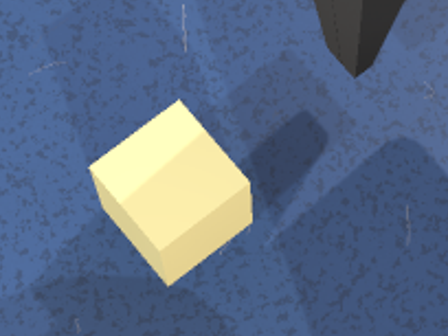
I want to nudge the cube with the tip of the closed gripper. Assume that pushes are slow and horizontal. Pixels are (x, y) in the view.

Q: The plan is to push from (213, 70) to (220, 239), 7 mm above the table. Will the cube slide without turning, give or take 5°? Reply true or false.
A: false
